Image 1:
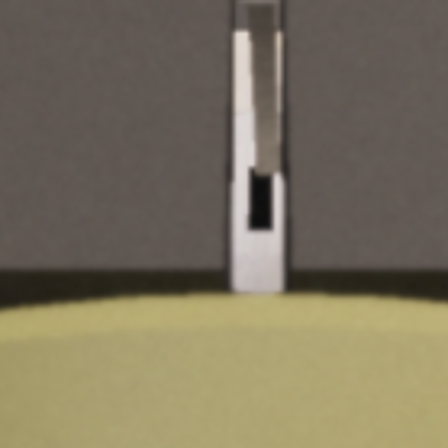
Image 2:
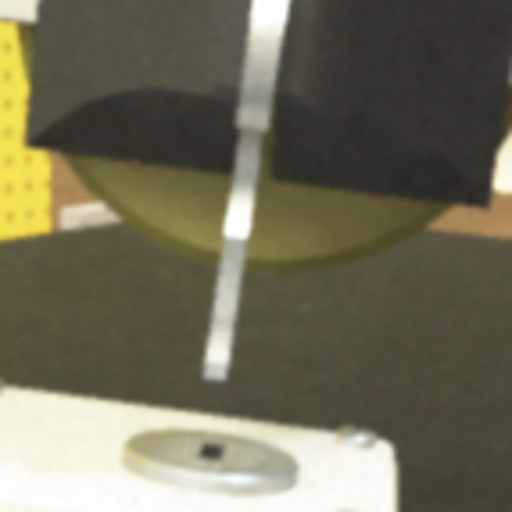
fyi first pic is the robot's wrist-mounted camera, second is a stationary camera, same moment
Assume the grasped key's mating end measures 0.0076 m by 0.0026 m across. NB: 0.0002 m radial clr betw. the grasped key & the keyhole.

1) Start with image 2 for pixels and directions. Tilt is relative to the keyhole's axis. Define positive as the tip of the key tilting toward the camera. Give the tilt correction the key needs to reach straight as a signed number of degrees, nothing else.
9.3
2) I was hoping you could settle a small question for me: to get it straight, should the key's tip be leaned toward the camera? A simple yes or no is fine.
Yes
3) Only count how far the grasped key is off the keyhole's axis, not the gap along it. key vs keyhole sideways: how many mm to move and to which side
0.8 mm, right
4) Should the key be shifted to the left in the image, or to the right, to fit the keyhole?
It should be shifted to the right.
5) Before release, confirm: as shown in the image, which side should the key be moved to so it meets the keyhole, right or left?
Right
